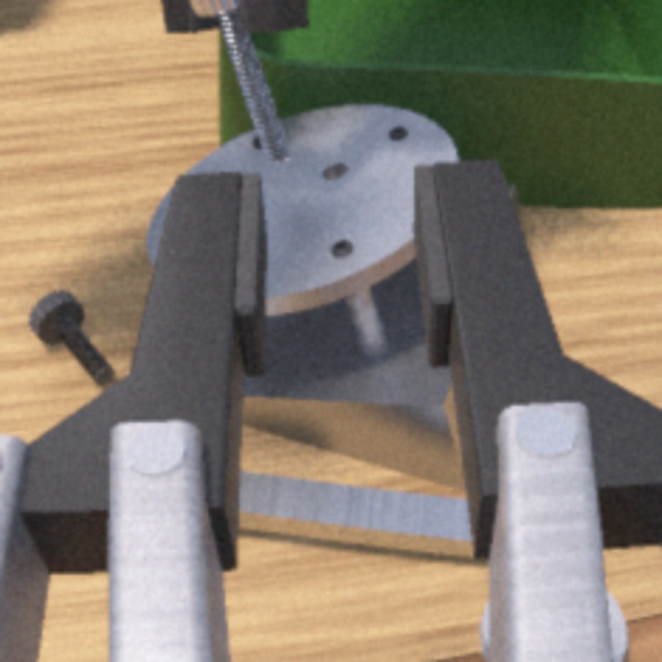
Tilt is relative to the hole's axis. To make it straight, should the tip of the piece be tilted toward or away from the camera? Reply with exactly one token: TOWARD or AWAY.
AWAY
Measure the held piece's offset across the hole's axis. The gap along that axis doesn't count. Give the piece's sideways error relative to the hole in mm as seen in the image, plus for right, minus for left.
-9.8 mm
